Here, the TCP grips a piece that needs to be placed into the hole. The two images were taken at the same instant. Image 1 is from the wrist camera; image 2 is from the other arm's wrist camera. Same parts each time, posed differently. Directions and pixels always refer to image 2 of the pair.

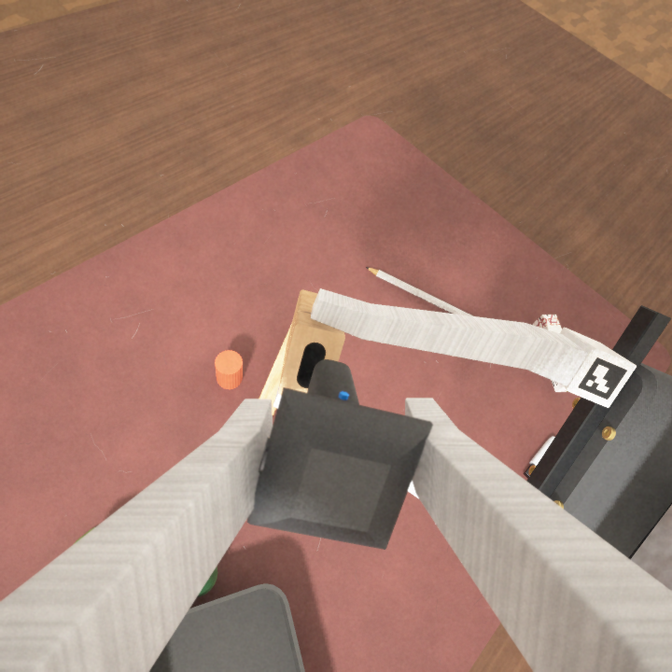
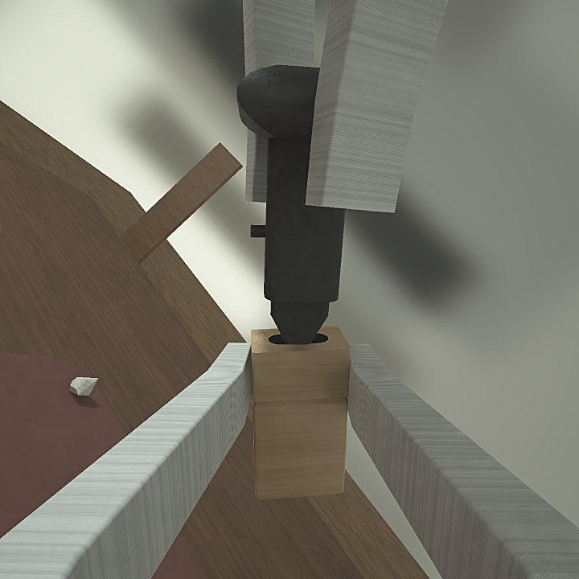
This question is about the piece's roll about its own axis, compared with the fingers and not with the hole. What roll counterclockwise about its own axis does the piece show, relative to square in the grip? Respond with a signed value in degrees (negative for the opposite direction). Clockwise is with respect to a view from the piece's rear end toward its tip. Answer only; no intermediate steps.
-16.4
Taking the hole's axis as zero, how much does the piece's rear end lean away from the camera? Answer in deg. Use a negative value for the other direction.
-0.7
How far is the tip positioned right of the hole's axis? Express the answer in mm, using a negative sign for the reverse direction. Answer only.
-0.1
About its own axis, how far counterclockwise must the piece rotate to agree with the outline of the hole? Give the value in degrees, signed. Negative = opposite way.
0.6
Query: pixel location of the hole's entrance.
(298, 338)
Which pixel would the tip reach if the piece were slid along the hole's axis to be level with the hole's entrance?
(297, 346)
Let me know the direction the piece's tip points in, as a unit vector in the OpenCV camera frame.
[-0.04, 0.96, 0.29]

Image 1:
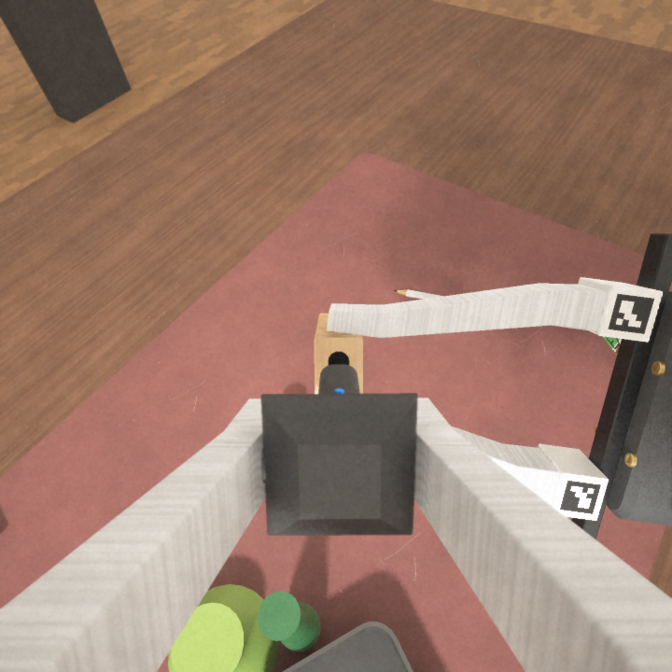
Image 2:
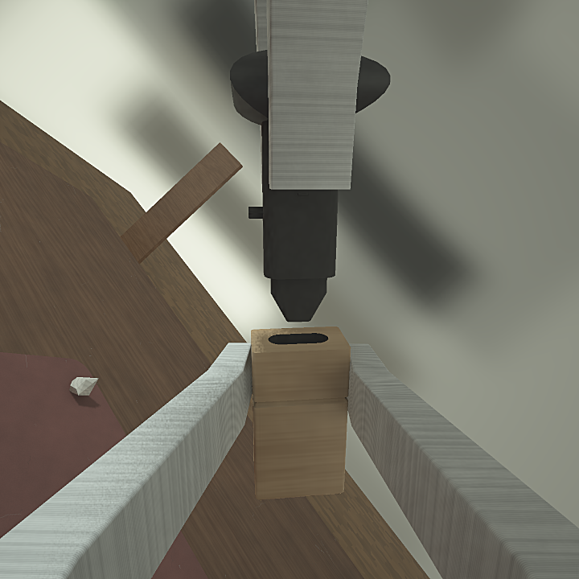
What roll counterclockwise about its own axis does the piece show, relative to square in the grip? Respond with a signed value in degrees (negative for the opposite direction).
0.0
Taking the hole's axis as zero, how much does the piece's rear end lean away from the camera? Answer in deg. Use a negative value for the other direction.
0.0
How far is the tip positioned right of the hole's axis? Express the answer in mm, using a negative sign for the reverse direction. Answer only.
0.0
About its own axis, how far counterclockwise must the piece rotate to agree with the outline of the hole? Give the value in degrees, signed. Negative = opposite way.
0.0
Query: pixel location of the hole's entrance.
(298, 338)
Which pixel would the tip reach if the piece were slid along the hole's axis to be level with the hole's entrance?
(298, 338)
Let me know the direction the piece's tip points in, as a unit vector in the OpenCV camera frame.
[0.00, 0.96, 0.27]

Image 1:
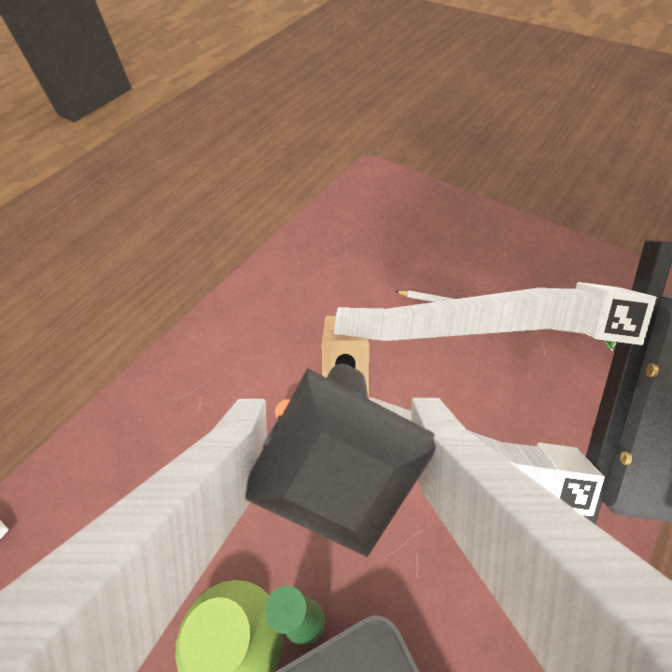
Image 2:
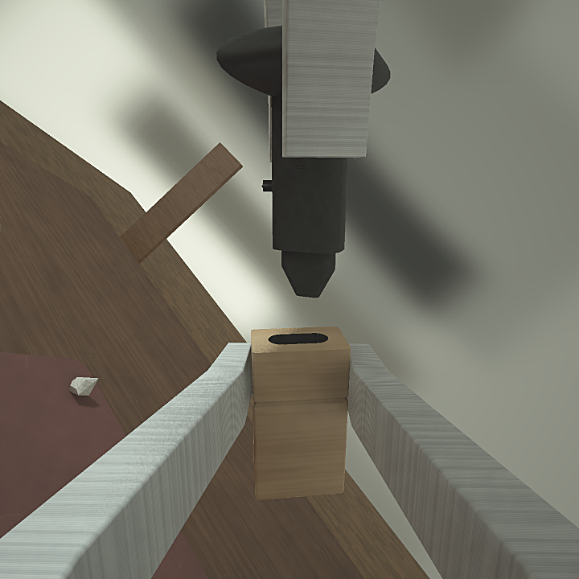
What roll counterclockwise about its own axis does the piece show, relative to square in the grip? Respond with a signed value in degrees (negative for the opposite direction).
-28.8
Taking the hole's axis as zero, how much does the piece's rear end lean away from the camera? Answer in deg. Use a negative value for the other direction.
0.1
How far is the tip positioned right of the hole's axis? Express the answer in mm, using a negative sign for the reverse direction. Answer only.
2.4
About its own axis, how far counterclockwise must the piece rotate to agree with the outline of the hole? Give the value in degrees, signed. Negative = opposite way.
28.8
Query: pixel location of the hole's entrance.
(298, 338)
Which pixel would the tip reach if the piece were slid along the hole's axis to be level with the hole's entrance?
(306, 334)
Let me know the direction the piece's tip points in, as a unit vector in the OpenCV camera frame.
[0.00, 0.96, 0.27]

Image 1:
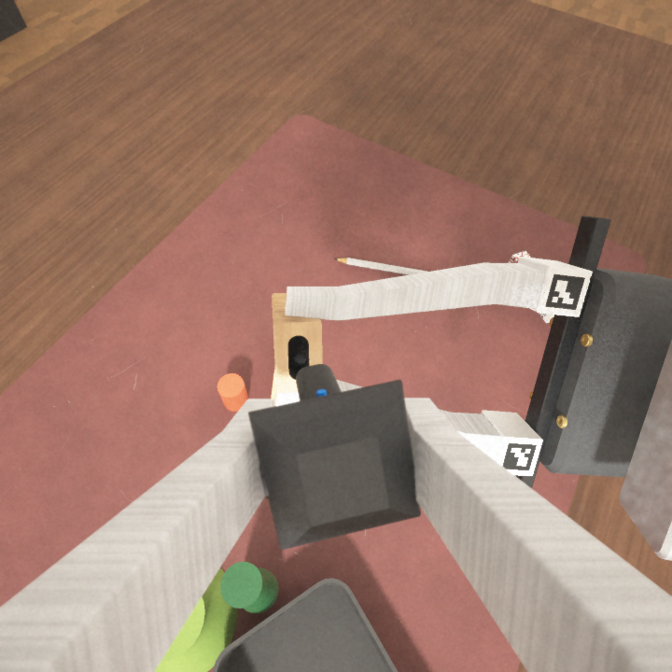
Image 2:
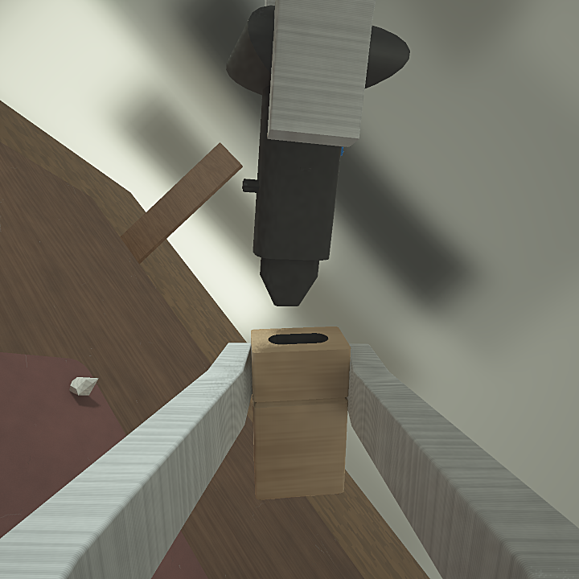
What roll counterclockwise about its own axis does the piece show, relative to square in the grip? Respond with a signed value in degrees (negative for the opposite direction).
9.3
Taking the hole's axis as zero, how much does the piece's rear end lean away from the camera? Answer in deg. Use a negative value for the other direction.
0.4
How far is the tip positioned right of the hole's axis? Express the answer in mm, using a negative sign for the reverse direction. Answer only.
-3.3
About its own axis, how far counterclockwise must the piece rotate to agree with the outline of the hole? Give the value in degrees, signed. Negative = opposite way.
-9.0
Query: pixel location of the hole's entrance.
(298, 338)
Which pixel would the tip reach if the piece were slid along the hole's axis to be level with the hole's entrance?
(286, 345)
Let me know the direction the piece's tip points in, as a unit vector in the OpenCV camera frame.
[-0.08, 0.96, 0.27]

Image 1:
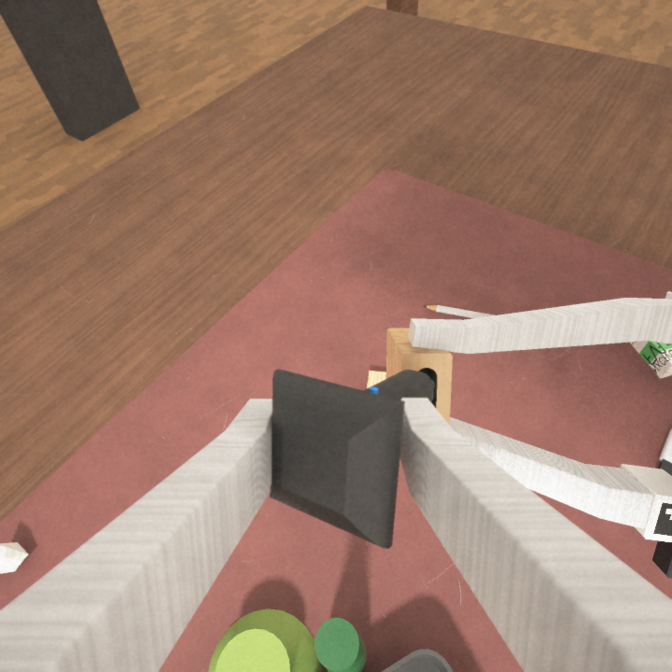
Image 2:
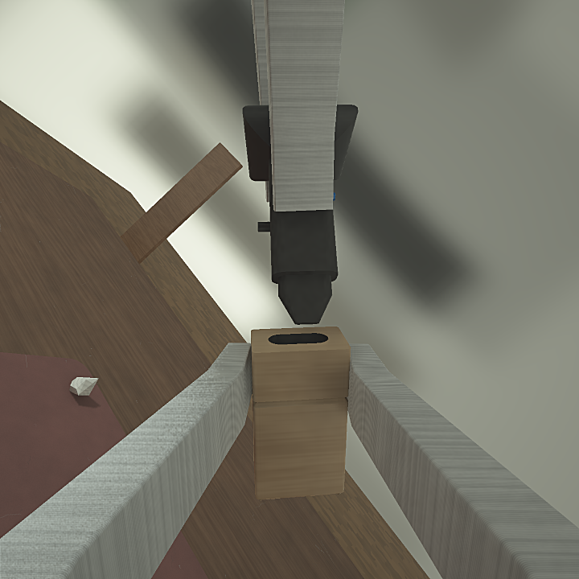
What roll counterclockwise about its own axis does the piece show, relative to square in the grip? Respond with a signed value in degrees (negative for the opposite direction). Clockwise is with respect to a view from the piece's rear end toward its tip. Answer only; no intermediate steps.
-4.1
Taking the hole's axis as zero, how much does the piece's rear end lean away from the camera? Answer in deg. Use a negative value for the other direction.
32.9
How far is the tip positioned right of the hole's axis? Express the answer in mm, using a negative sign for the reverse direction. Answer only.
2.3
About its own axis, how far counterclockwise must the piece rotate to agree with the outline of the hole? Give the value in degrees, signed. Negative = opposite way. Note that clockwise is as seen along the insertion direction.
3.7
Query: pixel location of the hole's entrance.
(298, 338)
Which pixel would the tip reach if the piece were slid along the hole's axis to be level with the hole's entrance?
(306, 338)
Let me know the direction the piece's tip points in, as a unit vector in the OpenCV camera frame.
[0.04, 0.96, -0.29]

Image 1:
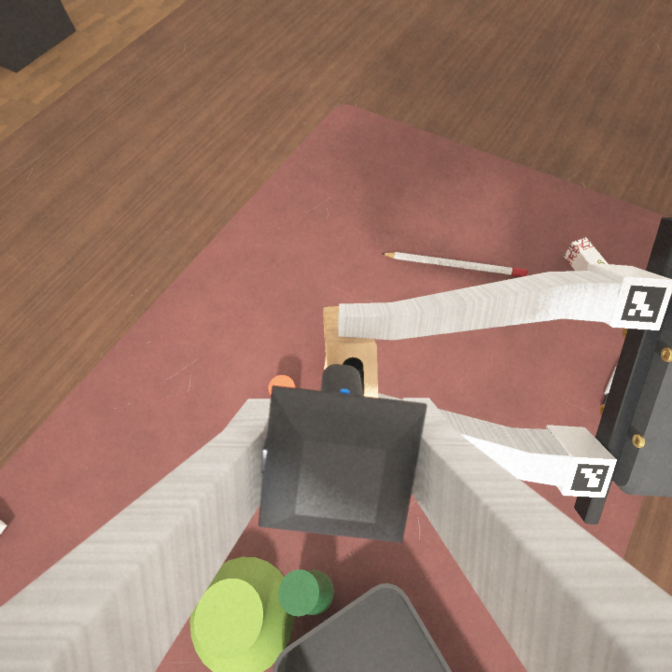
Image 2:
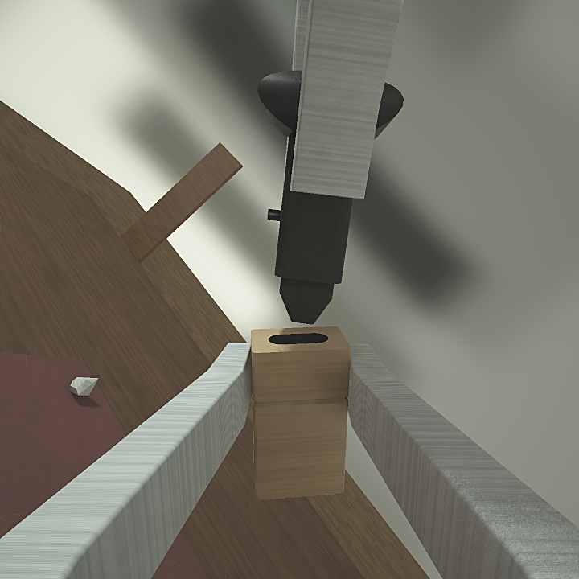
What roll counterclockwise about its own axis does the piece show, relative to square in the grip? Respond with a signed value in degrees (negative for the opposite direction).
-7.6
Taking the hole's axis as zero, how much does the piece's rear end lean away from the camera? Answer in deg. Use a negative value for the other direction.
3.9
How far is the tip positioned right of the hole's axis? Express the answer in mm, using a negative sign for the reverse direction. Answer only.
1.1
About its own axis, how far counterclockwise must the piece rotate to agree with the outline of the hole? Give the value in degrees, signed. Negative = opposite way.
10.4
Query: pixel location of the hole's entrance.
(298, 338)
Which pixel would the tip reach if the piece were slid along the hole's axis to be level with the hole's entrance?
(302, 331)
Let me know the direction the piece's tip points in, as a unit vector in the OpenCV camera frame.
[-0.11, 0.97, 0.21]
